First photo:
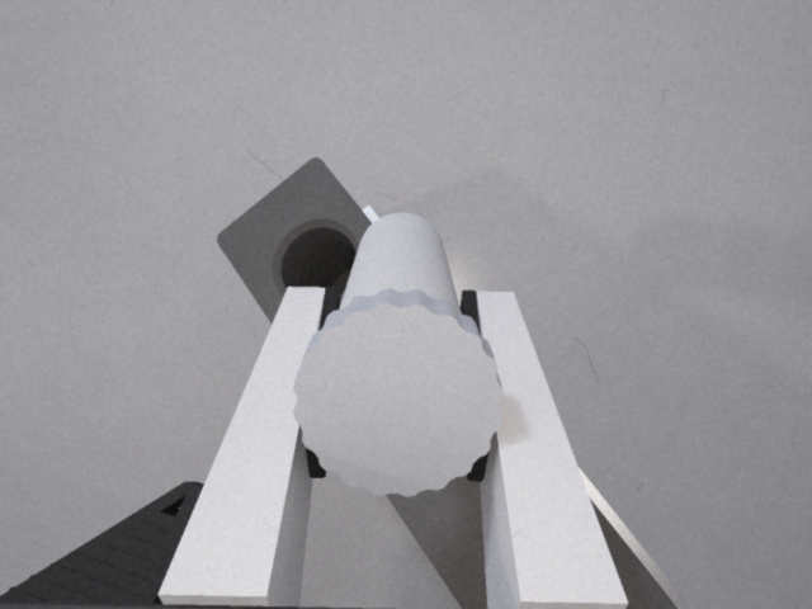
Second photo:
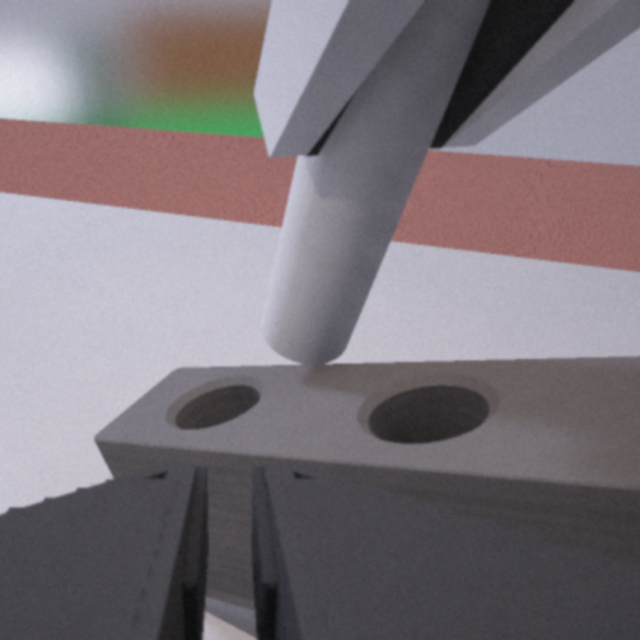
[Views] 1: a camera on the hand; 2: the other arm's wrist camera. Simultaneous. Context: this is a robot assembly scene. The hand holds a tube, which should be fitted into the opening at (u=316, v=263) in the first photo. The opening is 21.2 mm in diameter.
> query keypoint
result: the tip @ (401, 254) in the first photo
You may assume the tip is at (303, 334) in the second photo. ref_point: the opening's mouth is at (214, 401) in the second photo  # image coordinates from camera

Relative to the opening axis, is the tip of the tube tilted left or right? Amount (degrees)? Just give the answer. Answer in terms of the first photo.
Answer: Left, 12°
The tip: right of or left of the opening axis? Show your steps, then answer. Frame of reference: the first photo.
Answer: Tip at (401, 254), opening at (316, 263)
Gap along the axis ≈ 7.0 mm
Pushed straight in, it lands at (408, 263)
Its miss has a component of 93.0 px right
Scale that way ≈ 3.75 px/mm
Offset = 93.0 / 3.75 = 24.8 mm
Answer: Right
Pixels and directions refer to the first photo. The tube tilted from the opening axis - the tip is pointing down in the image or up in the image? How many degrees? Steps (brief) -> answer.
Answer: Tip at (401, 254)
50 mm back along its center line: (400, 319)
If it were straight, that would be at (328, 161)
The difference has a component of 145.5 px down in the image
At about 5.54 px/mm, that's 145.5 / 5.54 = 26.3 mm
Its back end leans asin(26.3 / 50) = 32° that way, so its tip points up in the image
Answer: Up, 32°
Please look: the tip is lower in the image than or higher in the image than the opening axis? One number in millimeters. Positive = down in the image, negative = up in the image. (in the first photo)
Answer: 2.0
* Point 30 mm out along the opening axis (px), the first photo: (265, 221)
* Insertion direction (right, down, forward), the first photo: [0.24, 0.25, 0.94]
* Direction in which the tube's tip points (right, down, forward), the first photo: [0.00, -0.29, 0.96]
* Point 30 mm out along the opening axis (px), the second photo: (170, 277)
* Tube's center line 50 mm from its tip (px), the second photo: (375, 105)
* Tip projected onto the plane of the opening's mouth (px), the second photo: (310, 361)
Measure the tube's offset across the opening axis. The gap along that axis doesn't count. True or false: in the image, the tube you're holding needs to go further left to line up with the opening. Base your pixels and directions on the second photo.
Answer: True
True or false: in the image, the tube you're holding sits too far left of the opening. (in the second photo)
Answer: False
